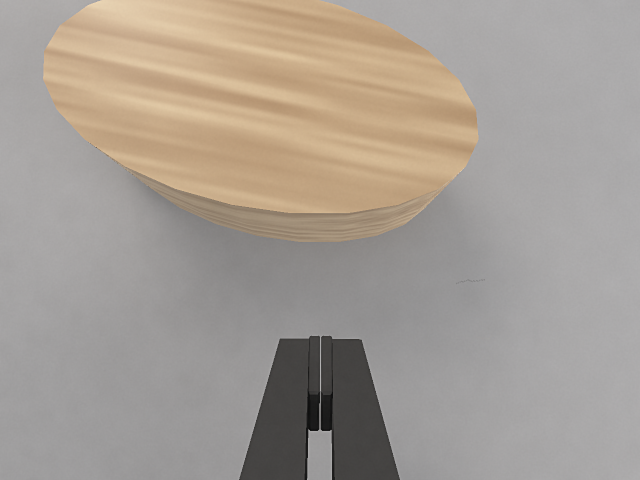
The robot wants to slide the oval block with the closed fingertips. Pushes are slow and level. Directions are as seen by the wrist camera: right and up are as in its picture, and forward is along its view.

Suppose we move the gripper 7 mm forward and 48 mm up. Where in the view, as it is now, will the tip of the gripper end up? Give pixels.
(318, 141)

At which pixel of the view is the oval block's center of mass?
(268, 130)

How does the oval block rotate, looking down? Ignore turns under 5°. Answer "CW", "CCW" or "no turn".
CCW
